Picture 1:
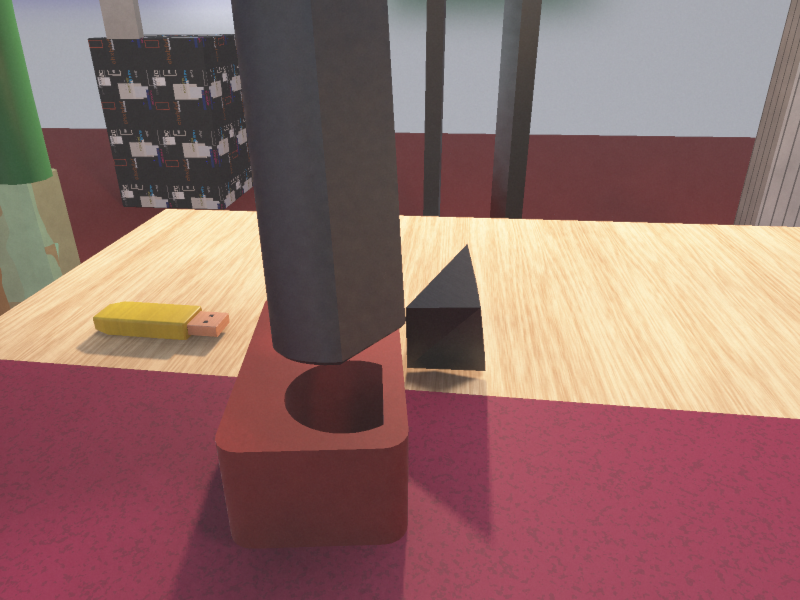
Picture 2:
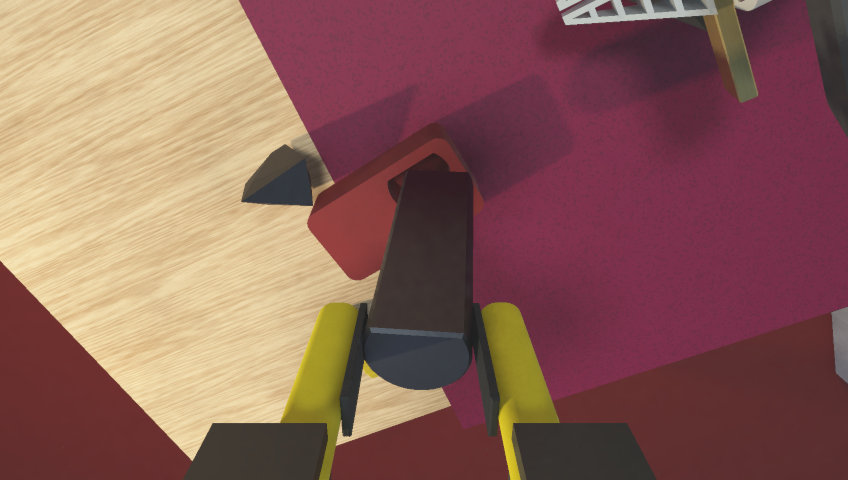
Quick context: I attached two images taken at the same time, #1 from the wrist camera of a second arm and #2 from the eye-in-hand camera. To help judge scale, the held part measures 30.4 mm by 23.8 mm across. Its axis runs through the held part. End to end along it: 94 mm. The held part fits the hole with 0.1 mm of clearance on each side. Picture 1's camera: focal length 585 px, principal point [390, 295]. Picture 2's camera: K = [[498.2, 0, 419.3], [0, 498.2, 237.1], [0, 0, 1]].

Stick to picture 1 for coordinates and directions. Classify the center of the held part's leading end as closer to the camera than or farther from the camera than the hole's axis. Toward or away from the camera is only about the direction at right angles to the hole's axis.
Closer

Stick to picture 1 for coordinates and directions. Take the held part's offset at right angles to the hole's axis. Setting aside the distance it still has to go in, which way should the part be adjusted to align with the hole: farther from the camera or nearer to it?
Farther

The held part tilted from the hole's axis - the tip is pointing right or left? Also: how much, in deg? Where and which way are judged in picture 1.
Right, 2°

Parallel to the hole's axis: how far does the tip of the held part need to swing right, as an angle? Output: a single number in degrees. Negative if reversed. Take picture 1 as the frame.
-2

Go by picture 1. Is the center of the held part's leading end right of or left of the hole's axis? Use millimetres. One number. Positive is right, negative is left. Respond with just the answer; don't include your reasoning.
0

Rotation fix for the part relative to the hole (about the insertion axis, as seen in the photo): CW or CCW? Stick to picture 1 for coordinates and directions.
CCW

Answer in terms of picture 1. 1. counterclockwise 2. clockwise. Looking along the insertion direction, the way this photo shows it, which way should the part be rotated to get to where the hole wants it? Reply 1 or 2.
1

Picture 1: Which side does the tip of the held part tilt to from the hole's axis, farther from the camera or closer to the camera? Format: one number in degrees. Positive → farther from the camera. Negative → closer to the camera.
-10

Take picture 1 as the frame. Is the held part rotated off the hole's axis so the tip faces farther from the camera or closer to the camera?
Closer
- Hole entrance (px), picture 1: [347, 393]
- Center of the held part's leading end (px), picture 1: [343, 340]
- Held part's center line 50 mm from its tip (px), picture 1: [322, 99]
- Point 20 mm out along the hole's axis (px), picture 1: [343, 321]
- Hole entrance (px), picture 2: [420, 182]
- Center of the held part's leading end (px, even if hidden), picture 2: [437, 188]
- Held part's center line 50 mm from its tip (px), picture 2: [428, 258]
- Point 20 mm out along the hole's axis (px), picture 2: [421, 198]
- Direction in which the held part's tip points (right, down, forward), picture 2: [0.09, -0.56, 0.82]
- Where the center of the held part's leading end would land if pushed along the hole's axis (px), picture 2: [434, 172]
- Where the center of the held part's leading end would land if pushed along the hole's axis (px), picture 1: [347, 413]
